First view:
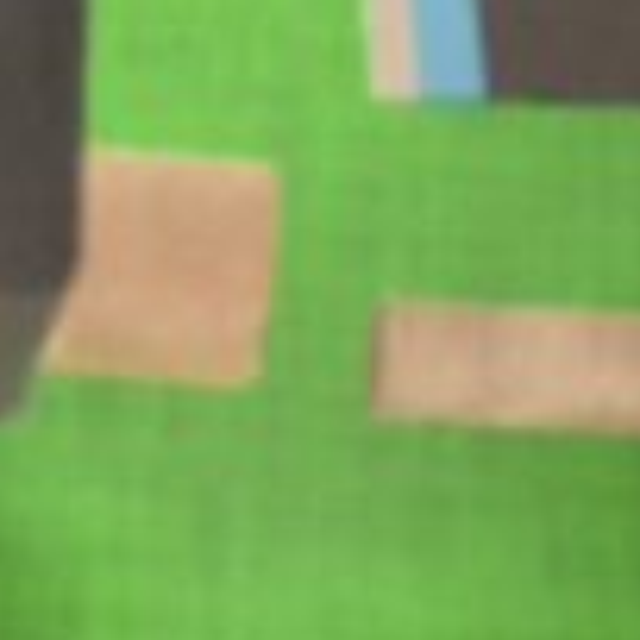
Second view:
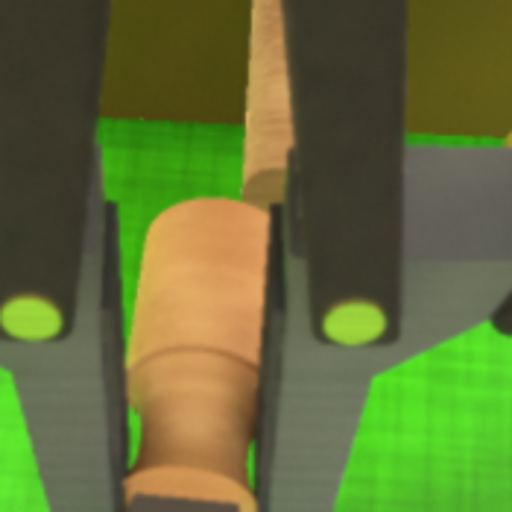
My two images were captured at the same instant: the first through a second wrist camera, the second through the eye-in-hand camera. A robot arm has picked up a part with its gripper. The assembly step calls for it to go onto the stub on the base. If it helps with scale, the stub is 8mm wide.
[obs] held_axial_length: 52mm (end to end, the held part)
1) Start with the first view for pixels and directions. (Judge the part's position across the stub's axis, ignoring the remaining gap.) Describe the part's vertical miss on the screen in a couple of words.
Too far up
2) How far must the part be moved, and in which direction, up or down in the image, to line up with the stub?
5.0 mm down
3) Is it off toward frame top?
Yes
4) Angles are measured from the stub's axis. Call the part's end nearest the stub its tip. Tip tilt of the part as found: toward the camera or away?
As found, the tip is tilted 2° toward the camera.
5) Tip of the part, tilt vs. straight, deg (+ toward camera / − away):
2°
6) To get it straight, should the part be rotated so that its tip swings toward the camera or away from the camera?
Away from the camera
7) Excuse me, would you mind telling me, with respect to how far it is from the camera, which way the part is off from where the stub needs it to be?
Too far from the camera
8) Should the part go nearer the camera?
Yes
